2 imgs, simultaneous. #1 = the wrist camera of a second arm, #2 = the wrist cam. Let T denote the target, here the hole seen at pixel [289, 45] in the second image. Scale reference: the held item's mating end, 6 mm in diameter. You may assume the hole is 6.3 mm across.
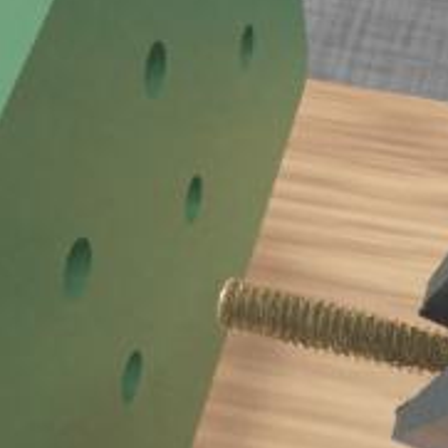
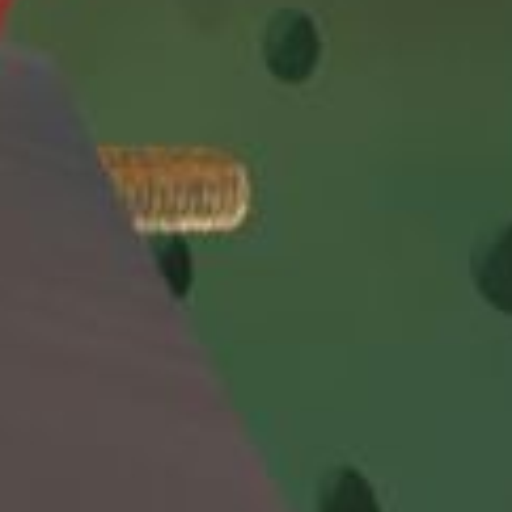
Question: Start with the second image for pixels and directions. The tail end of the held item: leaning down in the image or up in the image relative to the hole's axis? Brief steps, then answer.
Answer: Tip at (223, 190)
10 mm back along its center line: (123, 189)
If it were straight, that would be at (124, 197)
The difference has a component of 8.0 px up in the image
At about 14.42 px/mm, that's 8.0 / 14.42 = 0.6 mm
Its tail end leans asin(0.6 / 10) = 3° that way, so its tip points down in the image
Answer: up

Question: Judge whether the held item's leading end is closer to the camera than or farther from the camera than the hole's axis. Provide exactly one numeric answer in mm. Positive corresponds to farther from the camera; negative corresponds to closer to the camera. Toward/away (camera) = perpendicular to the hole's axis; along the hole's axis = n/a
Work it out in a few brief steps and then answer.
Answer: The second image: tip at (223, 190), hole at (289, 45)
The first image: tip at (223, 302), hole at (131, 377)
Let g be the gap along the axis, d the offset away from the second image's camera, and s the offset downward in the second image
s ≈ 11.1 mm
In the second image it looks 5.3 mm out along the axis: 0.67 g + 0.74 d - 0.05 s = 5.3
In the first image it looks 8.0 mm out along the axis: 0.95 g + 0.29 d - 0.11 s = 8.0
Solving: g = 10.1 mm, d = -1.2 mm
Answer: -1.2

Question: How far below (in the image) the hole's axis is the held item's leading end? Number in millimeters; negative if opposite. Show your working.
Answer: Tip at (223, 190), hole at (289, 45)
Gap along the axis ≈ 9.9 mm
Pushed straight in, it lands at (311, 183)
Its miss has a component of 138.2 px down in the image
Scale that way ≈ 12.48 px/mm
Offset = 138.2 / 12.48 = 11.1 mm
Answer: 11.1
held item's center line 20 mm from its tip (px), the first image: (399, 344)
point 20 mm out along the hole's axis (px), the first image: (301, 409)
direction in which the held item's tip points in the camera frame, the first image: [-0.97, -0.23, 0.06]
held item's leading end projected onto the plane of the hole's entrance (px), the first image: (137, 286)

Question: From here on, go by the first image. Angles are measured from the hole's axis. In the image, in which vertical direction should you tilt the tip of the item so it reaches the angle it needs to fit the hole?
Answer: Down
